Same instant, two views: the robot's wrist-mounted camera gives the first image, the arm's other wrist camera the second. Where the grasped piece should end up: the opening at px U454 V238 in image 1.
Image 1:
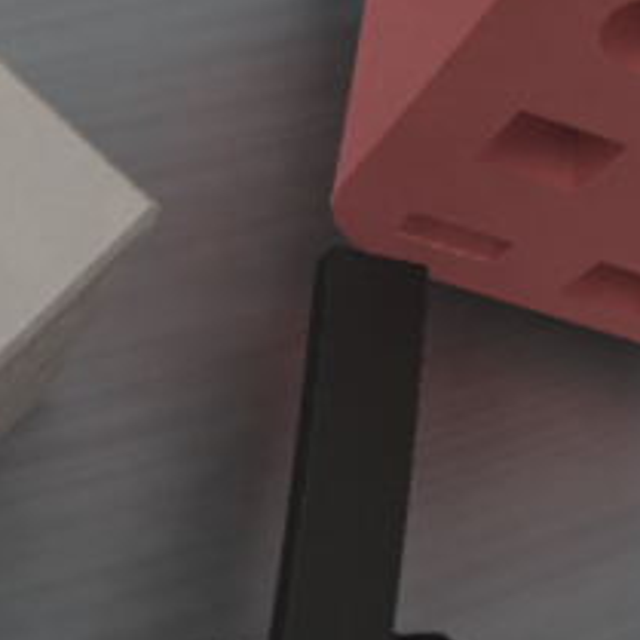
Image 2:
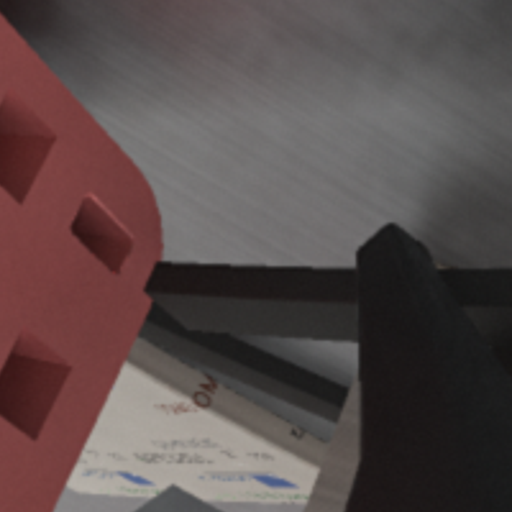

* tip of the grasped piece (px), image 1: (372, 261)
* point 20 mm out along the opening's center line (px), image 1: (419, 448)
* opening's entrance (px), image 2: (103, 235)
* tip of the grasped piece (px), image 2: (170, 295)
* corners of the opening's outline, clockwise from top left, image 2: (88, 192), (135, 240), (118, 276), (69, 229)
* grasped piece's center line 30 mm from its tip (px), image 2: (395, 307)
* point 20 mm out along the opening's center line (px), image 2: (249, 249)
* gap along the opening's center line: 5.7 mm
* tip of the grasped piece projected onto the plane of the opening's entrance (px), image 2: (131, 290)
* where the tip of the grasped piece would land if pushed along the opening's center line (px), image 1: (382, 202)

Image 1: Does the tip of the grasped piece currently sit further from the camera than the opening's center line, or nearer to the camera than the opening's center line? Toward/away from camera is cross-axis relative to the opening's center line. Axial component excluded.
nearer

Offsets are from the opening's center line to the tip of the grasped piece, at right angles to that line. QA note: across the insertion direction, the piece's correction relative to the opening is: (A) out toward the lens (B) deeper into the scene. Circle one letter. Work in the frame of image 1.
B

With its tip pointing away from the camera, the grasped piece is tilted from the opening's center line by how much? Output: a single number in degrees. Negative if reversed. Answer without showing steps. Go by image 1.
-2

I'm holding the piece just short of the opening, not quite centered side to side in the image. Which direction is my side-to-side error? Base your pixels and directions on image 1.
Leftward.

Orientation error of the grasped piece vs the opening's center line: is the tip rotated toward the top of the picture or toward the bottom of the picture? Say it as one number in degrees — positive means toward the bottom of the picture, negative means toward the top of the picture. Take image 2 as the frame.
+2

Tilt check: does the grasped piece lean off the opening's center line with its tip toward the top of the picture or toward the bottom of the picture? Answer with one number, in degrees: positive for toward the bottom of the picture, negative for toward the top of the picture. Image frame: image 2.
+2
